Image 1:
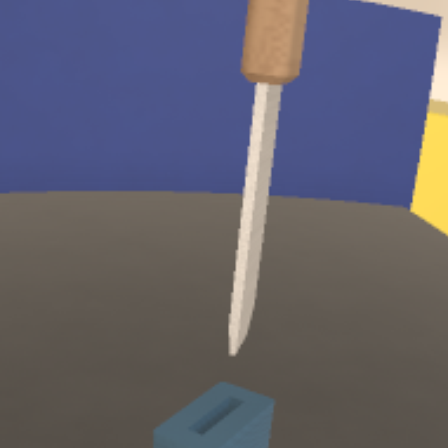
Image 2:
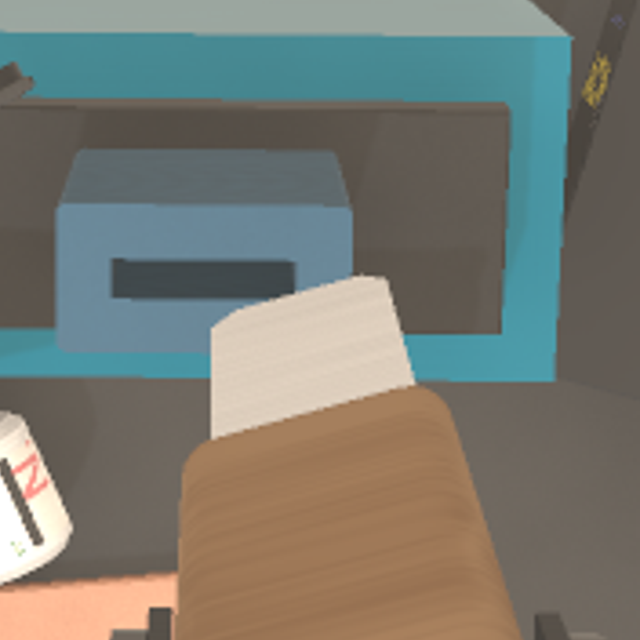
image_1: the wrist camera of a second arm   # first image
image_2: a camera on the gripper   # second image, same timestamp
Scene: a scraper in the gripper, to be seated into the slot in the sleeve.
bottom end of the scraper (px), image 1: (238, 344)
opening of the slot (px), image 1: (216, 414)
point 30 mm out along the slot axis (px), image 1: (227, 301)
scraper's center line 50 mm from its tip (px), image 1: (262, 144)
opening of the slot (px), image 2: (203, 279)
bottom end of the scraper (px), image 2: (299, 298)
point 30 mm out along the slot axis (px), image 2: (201, 336)
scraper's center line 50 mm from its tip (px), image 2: (315, 418)
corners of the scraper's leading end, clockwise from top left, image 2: (236, 310), (360, 275), (363, 285), (239, 320)
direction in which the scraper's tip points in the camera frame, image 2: [0.02, -0.32, 0.95]
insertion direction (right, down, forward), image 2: [0.02, -0.31, 0.95]
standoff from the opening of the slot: 15.3 mm
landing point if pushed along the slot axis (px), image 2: (295, 270)
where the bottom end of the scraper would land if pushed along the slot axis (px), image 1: (233, 397)

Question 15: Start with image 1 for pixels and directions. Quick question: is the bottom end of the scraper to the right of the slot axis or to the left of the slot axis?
right

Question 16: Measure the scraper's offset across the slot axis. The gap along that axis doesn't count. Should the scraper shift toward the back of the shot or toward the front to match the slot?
Toward the front

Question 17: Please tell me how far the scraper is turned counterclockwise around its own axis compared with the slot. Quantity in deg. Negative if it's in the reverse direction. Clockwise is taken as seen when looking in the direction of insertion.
17

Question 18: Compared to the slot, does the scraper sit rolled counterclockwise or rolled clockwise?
counterclockwise

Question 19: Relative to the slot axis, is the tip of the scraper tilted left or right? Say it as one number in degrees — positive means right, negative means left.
-1

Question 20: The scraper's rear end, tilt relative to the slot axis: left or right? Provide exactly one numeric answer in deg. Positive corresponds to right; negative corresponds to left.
1

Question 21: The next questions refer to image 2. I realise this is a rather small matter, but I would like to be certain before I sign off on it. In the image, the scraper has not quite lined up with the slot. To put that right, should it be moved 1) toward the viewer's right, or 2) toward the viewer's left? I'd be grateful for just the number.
2

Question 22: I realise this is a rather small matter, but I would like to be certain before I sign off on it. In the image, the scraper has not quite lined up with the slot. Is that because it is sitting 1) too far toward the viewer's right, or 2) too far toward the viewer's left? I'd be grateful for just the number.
1
